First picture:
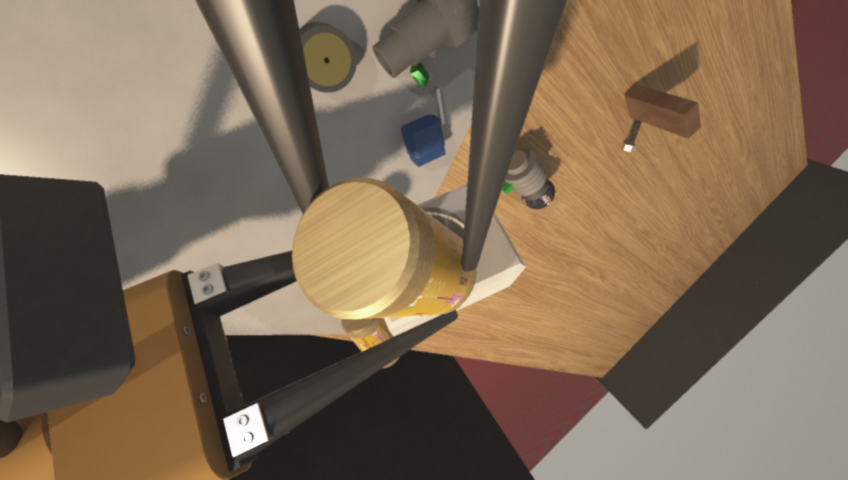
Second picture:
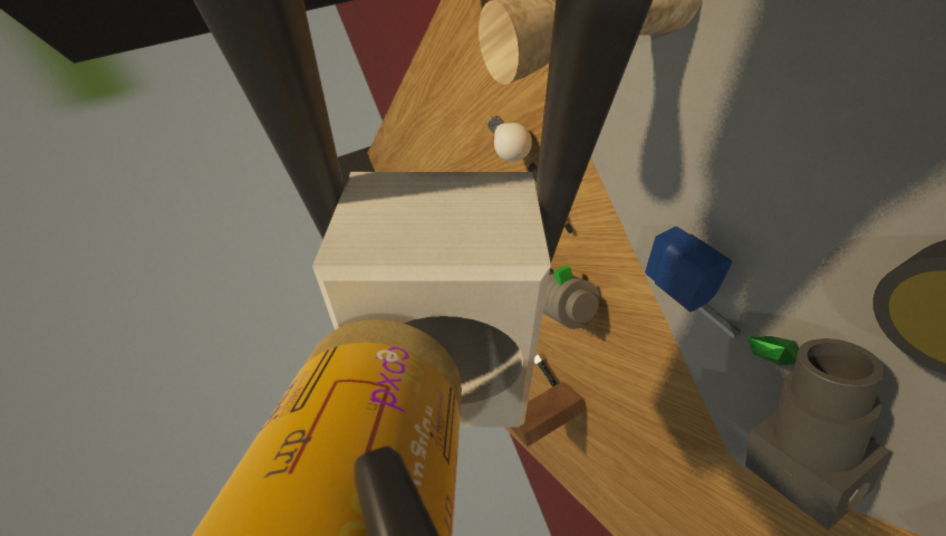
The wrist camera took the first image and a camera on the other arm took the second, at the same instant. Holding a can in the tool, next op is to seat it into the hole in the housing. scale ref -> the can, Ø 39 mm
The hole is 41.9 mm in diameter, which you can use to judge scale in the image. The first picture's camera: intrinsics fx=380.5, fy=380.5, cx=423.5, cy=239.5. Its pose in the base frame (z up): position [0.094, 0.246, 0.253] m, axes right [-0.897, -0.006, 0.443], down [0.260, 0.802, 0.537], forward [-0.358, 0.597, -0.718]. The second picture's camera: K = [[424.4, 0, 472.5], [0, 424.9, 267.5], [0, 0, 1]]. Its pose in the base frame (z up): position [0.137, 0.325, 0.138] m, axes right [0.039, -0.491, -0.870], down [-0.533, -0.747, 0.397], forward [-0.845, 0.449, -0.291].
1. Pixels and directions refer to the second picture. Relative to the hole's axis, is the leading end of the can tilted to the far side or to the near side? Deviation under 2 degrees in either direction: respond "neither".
Far side

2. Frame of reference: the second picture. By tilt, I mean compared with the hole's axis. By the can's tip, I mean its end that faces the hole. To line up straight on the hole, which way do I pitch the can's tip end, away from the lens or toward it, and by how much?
Toward the lens, 20°

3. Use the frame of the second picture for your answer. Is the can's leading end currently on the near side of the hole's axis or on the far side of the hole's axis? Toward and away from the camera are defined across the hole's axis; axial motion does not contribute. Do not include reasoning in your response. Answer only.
Near side

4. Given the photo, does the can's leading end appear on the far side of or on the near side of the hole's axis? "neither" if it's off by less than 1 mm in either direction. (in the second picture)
Near side
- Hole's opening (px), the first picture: (431, 245)
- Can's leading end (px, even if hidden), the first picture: (435, 271)
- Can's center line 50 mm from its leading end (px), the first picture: (392, 258)
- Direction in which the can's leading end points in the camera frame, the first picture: [0.32, 0.17, 0.93]
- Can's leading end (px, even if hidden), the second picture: (385, 383)
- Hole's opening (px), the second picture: (447, 365)
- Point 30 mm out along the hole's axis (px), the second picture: (441, 479)
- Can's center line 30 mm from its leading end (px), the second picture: (352, 483)
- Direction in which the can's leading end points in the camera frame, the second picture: [0.02, -0.38, 0.93]
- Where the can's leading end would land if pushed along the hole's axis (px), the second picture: (390, 355)
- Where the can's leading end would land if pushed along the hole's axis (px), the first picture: (435, 276)
